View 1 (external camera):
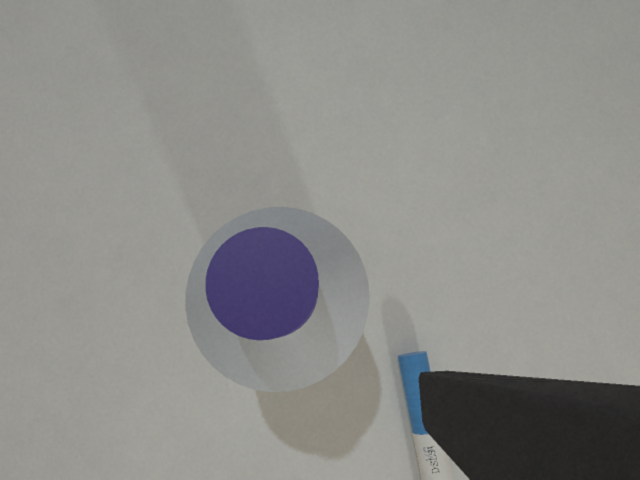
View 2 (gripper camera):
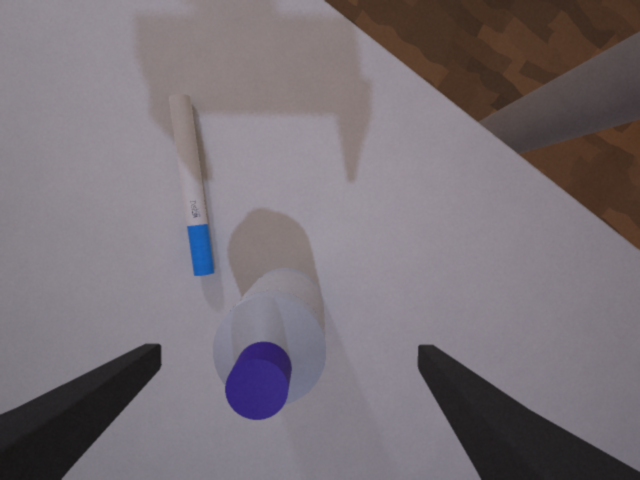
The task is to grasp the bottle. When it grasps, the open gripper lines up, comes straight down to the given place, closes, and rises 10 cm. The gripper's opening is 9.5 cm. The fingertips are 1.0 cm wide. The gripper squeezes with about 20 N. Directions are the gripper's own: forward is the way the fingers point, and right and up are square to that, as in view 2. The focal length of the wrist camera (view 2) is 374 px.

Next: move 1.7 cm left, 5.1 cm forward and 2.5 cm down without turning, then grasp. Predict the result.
It's held firmly, and lifts cleanly.

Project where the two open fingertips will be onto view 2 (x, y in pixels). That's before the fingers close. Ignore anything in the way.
[171, 364] and [357, 365]

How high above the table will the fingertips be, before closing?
12.2 cm

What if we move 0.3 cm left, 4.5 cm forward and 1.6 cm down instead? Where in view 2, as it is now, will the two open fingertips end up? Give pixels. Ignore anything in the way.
[194, 353] and [387, 353]

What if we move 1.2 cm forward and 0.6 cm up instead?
[173, 328] and [410, 329]

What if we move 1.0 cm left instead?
[133, 355] and [390, 356]

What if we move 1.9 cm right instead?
[212, 355] and [468, 356]
